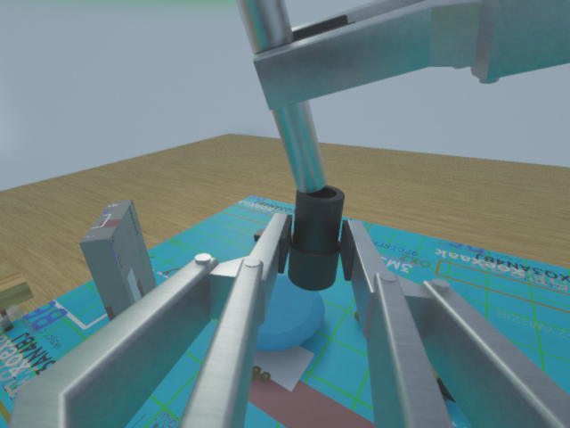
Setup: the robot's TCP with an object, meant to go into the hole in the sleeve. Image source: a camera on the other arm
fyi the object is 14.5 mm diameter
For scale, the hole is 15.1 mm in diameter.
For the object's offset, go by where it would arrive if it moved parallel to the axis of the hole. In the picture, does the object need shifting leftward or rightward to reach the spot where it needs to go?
It needs shifting rightward.
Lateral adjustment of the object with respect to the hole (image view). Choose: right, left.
Right
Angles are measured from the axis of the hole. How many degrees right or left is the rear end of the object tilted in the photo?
17° left.
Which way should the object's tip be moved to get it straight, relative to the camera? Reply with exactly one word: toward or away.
toward
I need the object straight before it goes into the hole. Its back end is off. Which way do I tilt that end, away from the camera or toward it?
Away from the camera.
